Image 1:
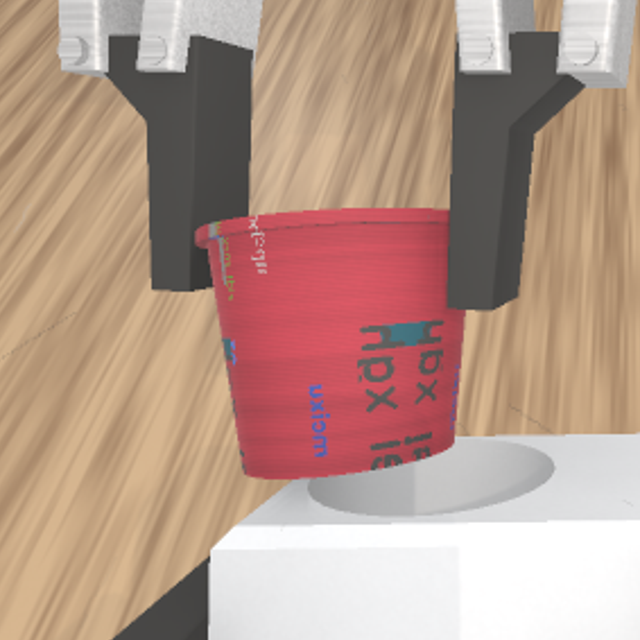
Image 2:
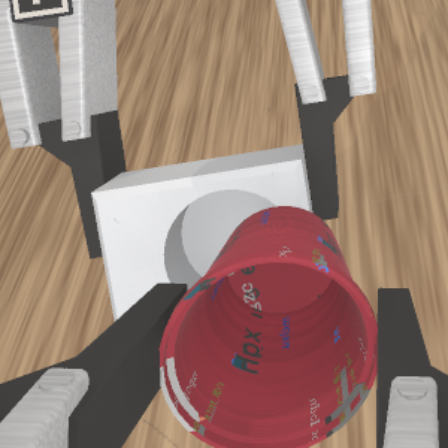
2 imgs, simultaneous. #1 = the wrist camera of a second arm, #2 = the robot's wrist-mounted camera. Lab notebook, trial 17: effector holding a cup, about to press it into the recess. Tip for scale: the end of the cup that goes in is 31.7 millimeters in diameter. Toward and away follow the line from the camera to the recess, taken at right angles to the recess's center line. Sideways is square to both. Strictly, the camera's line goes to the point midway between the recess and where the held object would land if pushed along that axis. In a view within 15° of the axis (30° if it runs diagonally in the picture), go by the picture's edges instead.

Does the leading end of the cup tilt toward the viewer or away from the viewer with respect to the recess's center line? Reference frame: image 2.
Toward

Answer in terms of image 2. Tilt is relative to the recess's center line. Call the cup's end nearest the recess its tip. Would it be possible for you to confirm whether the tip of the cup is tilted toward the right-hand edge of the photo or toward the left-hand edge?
It is tilted toward the left-hand edge.

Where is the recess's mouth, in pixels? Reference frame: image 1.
[435, 471]

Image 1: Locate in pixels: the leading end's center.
[352, 454]

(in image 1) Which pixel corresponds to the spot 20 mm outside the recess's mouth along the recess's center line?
[434, 339]

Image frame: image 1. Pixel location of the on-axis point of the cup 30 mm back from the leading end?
[347, 264]

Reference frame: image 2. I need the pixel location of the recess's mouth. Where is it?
[231, 254]

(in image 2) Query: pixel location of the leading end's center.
[282, 260]

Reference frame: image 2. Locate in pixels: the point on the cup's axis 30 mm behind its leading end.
[274, 337]

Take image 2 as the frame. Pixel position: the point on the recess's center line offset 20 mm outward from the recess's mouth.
[211, 294]

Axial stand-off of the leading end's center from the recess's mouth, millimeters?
1.9 mm

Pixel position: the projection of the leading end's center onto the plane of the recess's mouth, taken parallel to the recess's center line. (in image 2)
[282, 257]

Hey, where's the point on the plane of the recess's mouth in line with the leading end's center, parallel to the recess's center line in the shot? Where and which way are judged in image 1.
[352, 466]

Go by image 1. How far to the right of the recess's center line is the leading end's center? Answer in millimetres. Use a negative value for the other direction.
-12.4

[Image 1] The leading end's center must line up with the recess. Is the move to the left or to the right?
Right

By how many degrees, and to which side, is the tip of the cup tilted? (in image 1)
2.2° to the right
